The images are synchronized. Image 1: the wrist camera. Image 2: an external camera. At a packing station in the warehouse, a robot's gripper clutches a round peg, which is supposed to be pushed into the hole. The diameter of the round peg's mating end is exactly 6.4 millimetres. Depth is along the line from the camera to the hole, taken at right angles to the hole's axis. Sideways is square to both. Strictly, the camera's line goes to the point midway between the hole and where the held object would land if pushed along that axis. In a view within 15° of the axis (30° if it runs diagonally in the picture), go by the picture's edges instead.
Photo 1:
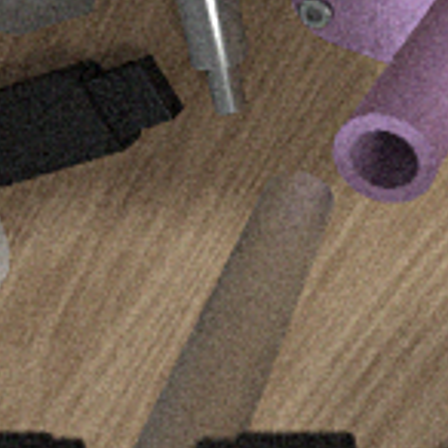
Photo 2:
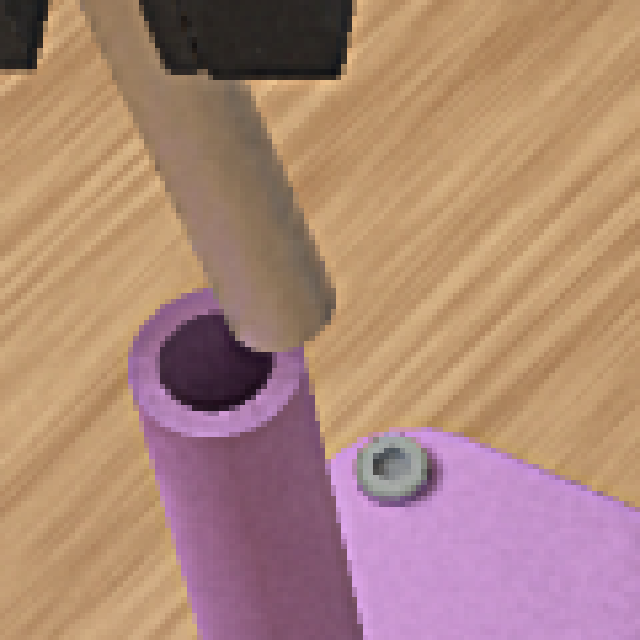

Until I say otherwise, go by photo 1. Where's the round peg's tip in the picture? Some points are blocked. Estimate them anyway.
(300, 196)

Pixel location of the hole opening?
(384, 159)

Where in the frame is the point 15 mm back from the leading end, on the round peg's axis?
(245, 320)

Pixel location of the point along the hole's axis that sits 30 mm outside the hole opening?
(232, 404)

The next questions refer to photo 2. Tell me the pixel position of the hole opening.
(215, 362)

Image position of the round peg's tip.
(283, 310)

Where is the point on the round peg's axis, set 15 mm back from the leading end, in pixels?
(213, 153)

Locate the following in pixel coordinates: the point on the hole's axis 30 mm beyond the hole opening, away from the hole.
(143, 64)

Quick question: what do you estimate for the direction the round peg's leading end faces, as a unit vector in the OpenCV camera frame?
[0.17, 0.51, 0.84]

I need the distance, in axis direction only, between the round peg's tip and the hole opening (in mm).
8

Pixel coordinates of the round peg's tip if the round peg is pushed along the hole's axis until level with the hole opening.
(298, 379)

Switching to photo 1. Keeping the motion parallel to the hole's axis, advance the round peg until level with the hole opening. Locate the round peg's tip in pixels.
(333, 150)

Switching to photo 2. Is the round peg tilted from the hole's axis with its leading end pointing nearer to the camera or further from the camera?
Nearer

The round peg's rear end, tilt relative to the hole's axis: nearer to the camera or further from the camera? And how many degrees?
5° further

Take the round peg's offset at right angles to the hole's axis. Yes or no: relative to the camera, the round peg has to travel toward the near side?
No

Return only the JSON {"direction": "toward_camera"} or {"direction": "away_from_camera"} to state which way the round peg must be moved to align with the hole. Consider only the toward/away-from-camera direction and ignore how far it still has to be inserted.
{"direction": "away_from_camera"}

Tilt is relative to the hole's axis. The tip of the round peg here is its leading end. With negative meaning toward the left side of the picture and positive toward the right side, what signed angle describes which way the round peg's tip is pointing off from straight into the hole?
+7°

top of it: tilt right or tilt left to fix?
right

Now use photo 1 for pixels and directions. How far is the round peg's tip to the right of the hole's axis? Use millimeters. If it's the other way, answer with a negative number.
-5
